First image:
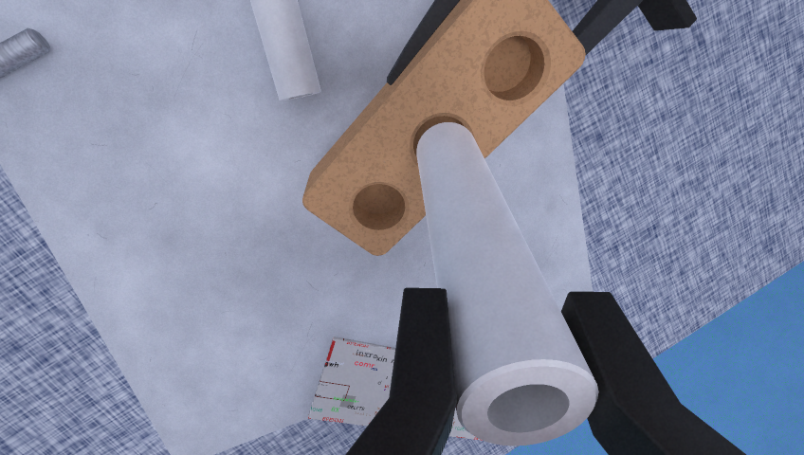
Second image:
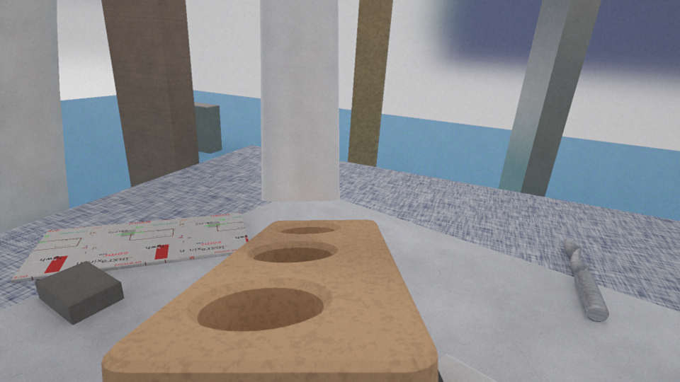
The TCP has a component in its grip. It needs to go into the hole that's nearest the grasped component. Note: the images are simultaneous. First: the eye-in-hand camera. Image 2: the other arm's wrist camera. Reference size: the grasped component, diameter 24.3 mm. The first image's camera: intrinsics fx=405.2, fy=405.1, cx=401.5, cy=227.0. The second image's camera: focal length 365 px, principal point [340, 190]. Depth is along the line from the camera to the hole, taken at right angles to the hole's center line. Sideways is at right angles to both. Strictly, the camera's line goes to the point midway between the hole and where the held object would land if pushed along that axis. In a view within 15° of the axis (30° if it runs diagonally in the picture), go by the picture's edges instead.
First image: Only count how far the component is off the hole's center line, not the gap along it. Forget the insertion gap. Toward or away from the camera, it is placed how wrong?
Too much toward the camera
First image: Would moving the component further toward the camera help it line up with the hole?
No
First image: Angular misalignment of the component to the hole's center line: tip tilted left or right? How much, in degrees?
Right, 3°
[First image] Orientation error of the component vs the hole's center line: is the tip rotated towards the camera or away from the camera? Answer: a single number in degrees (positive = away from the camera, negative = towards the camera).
-1
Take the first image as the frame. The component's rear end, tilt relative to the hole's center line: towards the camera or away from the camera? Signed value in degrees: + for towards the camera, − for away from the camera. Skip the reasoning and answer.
-1
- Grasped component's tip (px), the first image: [446, 151]
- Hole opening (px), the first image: [442, 145]
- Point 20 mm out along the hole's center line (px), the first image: [449, 162]
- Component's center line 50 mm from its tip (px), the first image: [466, 215]
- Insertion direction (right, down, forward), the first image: [-0.07, -0.51, 0.86]
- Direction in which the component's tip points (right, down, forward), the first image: [-0.03, -0.55, 0.84]
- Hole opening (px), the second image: [293, 250]
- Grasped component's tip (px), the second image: [301, 199]
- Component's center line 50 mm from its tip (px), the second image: [299, 40]
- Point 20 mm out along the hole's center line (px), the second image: [291, 189]
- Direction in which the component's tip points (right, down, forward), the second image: [0.01, 1.00, 0.02]
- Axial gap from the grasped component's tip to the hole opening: 16.7 mm
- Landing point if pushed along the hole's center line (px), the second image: [302, 251]
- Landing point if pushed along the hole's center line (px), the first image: [439, 138]
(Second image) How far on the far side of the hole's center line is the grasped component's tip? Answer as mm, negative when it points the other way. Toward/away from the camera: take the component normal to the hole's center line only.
-2.2
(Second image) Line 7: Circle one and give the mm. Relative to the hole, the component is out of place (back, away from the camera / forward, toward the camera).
Forward, toward the camera, 2.2 mm
